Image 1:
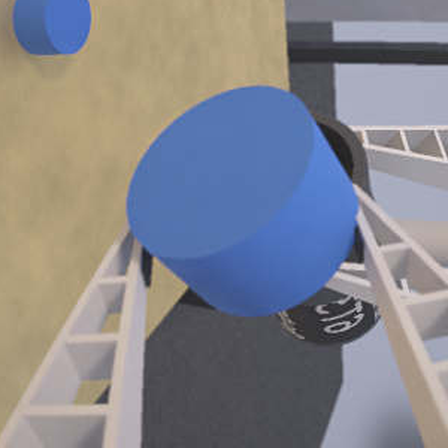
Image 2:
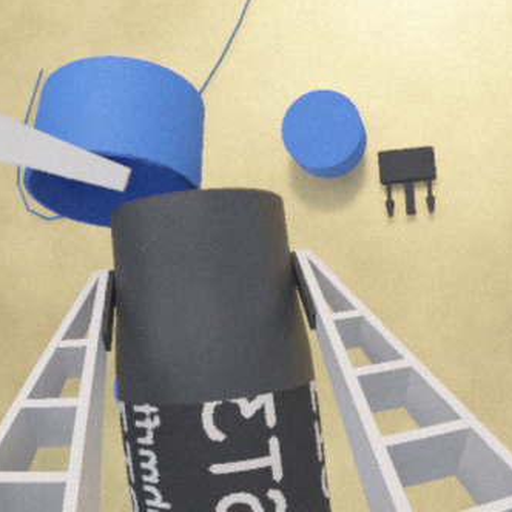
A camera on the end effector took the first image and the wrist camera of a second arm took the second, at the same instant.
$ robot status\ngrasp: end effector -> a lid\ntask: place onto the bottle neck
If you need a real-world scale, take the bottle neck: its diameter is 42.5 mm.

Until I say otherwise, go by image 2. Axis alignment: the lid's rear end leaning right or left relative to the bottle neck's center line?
right
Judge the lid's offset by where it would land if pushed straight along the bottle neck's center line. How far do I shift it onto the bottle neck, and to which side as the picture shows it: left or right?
21.2 mm to the right
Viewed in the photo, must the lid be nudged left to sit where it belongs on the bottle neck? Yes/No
No
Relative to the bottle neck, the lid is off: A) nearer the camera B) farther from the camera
B
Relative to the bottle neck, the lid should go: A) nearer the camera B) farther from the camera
A
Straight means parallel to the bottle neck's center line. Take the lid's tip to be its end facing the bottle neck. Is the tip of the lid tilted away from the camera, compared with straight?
No
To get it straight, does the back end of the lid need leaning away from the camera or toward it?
Toward the camera
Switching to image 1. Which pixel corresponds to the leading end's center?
(270, 231)
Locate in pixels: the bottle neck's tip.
(290, 168)
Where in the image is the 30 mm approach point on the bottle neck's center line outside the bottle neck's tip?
(268, 98)
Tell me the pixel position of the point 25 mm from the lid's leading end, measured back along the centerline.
(219, 171)
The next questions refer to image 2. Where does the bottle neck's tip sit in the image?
(196, 207)
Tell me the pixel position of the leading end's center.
(111, 195)
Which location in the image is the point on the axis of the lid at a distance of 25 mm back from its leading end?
(121, 114)
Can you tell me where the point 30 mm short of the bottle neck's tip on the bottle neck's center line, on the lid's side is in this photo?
(185, 92)
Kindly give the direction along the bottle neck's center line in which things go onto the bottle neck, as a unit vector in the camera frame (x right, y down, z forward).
[0.12, 0.95, -0.28]
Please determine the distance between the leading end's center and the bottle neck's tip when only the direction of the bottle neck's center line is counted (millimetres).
6.4 mm
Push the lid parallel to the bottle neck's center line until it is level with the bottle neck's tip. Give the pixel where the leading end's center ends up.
(112, 219)
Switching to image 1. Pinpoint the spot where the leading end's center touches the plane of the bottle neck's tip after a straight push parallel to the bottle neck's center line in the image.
(275, 242)
